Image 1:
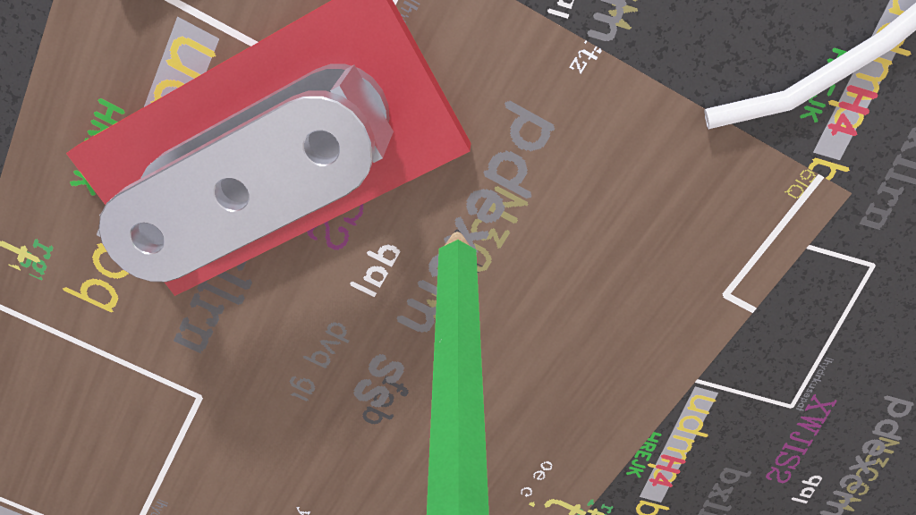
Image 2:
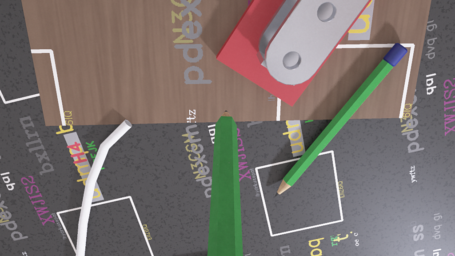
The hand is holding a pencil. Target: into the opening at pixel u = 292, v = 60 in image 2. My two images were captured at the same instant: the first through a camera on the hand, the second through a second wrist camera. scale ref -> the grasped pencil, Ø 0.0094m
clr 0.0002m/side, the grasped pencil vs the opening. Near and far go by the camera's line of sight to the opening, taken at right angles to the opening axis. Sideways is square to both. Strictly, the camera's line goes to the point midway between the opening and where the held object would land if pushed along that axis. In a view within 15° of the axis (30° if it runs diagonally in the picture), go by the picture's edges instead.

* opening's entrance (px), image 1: (321, 148)
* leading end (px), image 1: (457, 231)
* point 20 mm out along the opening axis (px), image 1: (305, 174)
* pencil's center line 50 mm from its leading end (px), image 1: (457, 342)
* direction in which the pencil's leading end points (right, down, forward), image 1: [0.00, -0.43, 0.90]
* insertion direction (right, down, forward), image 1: [0.06, -0.45, 0.89]
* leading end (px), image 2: (226, 111)
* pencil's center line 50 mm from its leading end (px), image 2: (225, 165)
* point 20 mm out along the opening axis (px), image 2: (299, 70)
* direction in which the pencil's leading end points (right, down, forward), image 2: [0.00, -0.43, 0.90]
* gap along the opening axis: 40 mm
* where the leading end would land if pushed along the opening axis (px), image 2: (223, 86)
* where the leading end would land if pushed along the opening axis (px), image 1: (465, 171)
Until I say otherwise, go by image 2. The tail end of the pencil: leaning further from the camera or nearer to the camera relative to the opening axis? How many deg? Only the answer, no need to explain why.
further, 1 degree
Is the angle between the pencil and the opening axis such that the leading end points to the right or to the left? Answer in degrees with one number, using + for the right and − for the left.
3
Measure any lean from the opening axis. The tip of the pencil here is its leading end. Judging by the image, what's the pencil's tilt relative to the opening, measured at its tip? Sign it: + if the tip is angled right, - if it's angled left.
3°
